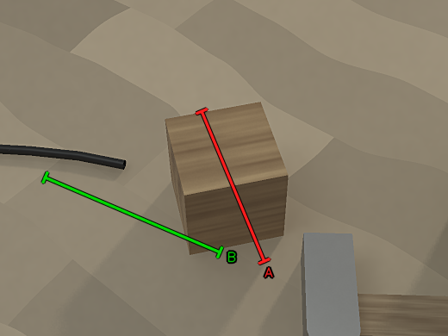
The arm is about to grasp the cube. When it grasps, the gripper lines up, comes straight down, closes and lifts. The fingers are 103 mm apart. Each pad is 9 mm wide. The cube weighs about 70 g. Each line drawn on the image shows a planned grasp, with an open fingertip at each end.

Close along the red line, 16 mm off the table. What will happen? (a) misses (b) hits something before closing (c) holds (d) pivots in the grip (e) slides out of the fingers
c
